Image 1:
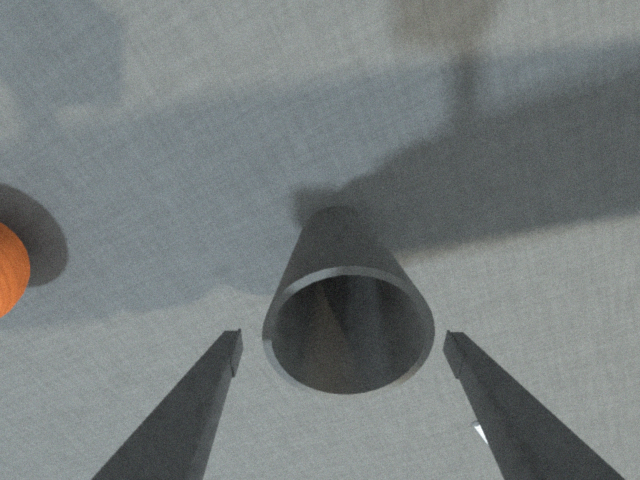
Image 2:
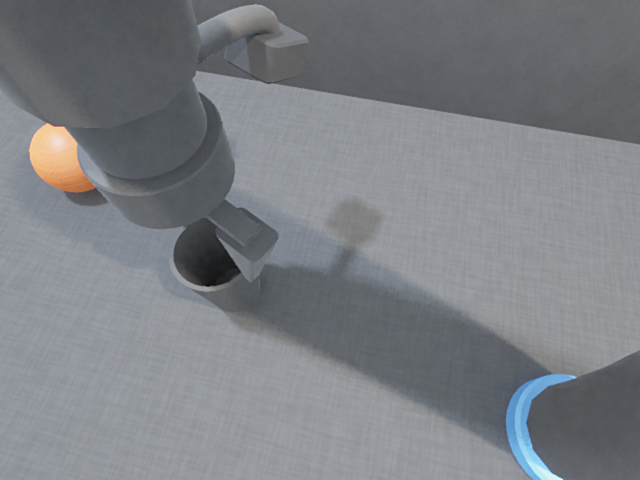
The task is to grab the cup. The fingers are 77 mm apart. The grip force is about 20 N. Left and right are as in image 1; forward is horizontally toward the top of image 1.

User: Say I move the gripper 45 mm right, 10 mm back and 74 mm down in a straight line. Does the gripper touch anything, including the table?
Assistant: Yes.
